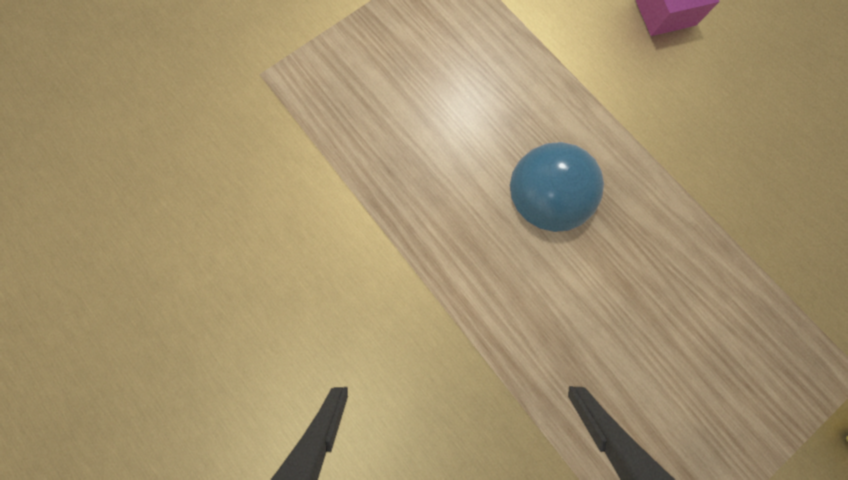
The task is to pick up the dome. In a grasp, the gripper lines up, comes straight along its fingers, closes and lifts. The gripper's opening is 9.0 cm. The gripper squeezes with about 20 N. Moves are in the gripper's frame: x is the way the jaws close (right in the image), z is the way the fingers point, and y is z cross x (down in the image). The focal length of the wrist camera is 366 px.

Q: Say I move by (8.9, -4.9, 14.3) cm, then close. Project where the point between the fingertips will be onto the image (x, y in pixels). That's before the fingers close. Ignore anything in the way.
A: (559, 212)

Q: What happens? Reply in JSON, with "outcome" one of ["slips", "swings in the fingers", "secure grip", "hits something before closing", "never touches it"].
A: {"outcome": "slips"}

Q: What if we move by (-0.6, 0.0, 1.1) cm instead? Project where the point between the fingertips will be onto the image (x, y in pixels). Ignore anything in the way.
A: (442, 375)

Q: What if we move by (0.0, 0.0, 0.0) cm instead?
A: (458, 391)
